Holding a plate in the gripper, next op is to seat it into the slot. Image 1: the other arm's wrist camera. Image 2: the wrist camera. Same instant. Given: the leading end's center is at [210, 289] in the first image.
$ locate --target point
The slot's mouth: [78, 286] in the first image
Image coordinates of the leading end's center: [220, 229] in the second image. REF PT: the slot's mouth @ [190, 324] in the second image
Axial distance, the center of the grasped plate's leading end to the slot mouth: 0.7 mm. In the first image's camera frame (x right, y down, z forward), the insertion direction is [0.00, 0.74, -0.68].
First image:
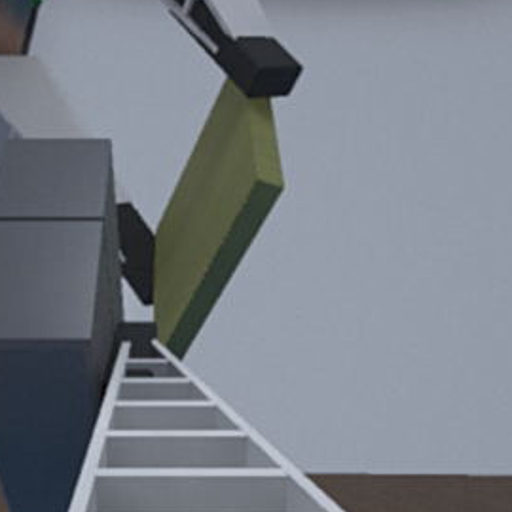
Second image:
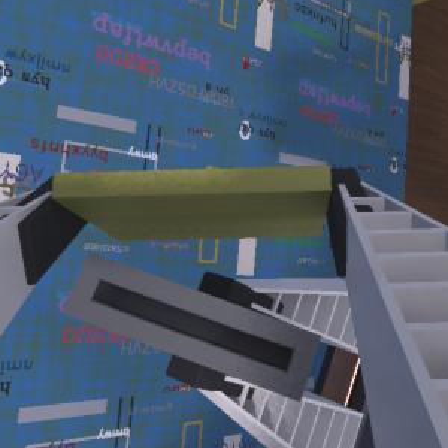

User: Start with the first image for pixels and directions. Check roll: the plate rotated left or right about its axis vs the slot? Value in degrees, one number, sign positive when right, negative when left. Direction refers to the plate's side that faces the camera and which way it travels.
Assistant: +21
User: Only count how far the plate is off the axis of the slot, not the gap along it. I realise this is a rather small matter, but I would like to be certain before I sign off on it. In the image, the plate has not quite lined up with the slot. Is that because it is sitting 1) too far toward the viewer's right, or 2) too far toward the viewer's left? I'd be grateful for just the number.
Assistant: 1
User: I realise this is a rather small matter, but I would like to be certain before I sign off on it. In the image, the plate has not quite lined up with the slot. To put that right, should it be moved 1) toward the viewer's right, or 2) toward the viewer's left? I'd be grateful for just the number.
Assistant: 2
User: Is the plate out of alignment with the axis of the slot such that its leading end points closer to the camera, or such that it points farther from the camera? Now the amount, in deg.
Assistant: 0°
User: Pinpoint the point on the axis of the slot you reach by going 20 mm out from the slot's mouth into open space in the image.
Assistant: [84, 232]
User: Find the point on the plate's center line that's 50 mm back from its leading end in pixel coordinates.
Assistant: [205, 168]
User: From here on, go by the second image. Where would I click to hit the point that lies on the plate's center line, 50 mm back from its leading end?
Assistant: [197, 191]
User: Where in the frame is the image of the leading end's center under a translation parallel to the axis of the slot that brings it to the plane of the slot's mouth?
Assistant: [220, 230]
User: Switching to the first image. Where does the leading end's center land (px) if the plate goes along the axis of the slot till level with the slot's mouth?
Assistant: [210, 292]
